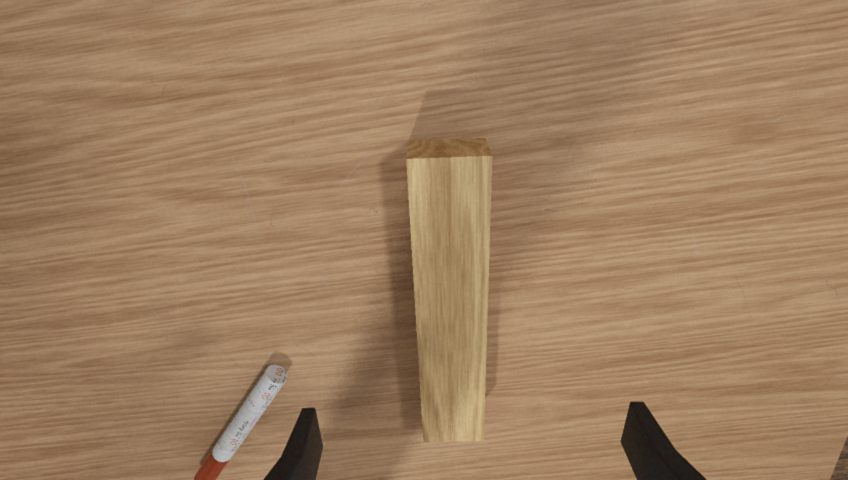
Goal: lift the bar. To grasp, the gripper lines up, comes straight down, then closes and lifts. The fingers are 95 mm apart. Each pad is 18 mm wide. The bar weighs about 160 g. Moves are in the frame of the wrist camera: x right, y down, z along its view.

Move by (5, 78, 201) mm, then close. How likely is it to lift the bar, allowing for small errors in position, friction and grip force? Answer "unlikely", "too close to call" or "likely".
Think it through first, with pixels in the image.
Open fingertips: (386, 424) and (514, 421)
Their height above the table: 12 mm
Way in: clear.
The fingers overlap it by 19 mm from their tips.
Width at the pads: 41 mm
Once gripped, the pads press on it head-on.
Weight: about 160 g
Center of mass: (450, 308), 103 mm horizontally from the middle of where it's gripped
The pads can hold that.
Answer: likely
